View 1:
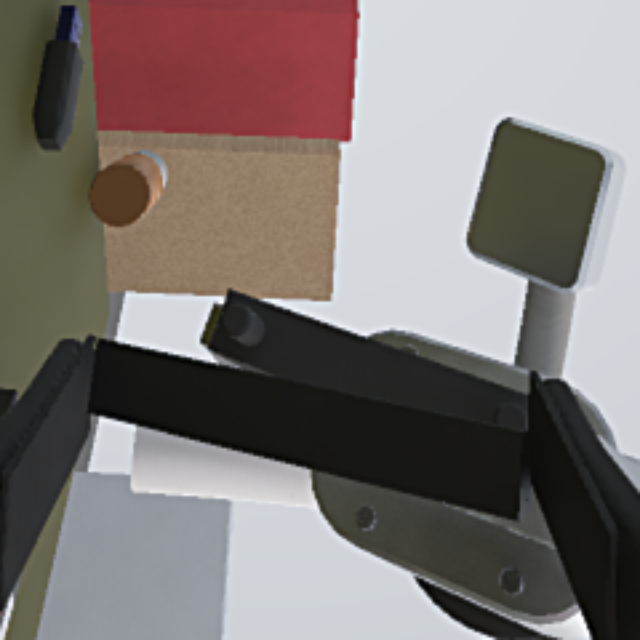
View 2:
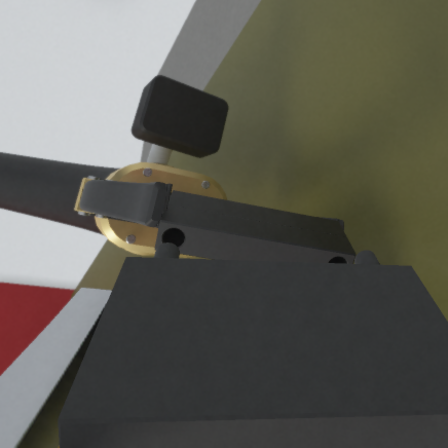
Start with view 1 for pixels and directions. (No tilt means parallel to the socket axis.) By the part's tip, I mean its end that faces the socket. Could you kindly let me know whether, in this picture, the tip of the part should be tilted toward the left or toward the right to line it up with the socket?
The tip should be tilted toward the left.
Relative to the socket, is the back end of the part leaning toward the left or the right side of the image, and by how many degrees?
Toward the left side, 2 degrees
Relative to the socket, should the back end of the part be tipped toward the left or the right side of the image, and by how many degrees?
Toward the right side, 2 degrees
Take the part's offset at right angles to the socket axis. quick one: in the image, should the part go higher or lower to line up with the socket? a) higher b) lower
b
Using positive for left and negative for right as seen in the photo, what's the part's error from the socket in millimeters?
-1.7 mm
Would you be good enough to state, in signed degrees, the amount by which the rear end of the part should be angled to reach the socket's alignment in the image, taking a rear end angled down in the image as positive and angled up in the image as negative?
-4°
